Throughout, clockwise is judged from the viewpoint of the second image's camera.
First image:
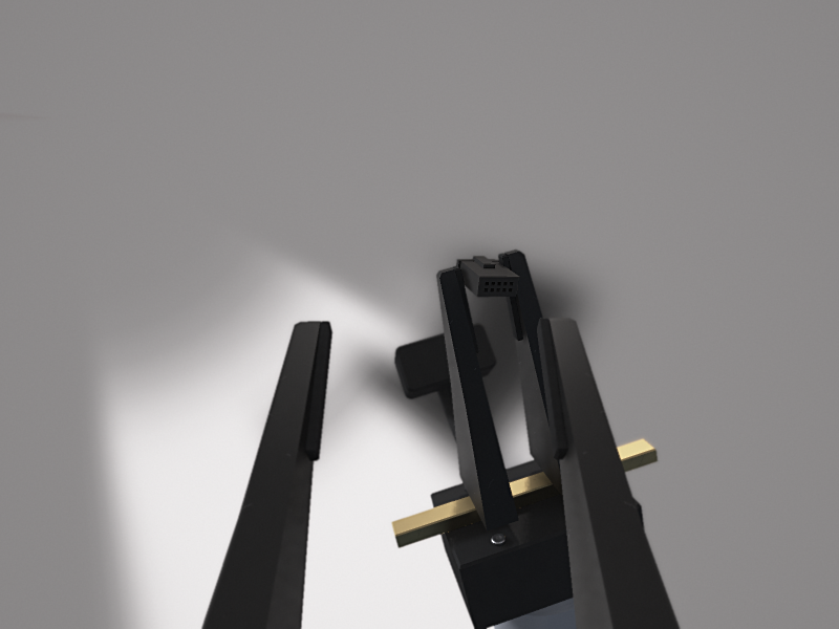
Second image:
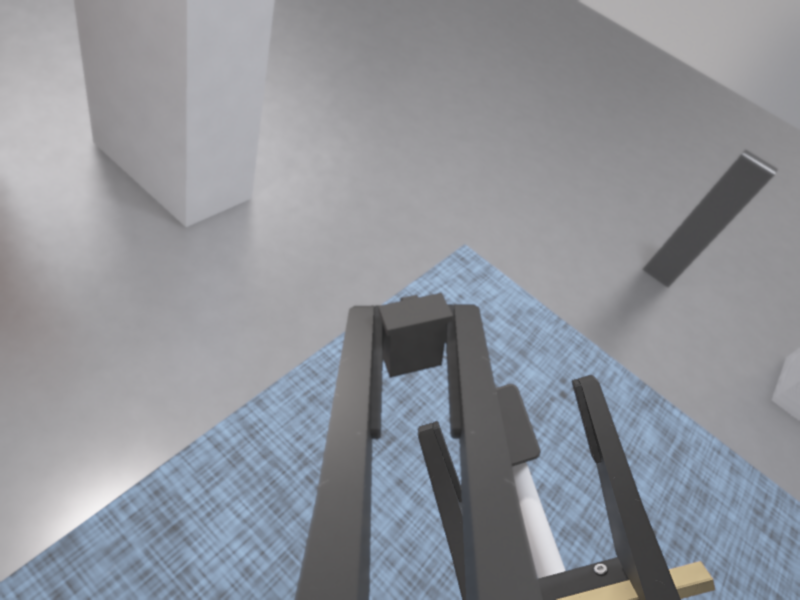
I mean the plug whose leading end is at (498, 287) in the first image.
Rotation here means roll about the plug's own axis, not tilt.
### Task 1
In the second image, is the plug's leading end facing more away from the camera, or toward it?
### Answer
Away
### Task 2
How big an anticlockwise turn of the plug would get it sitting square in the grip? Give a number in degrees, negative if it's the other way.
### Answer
-17
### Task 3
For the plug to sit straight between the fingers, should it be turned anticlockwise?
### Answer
No
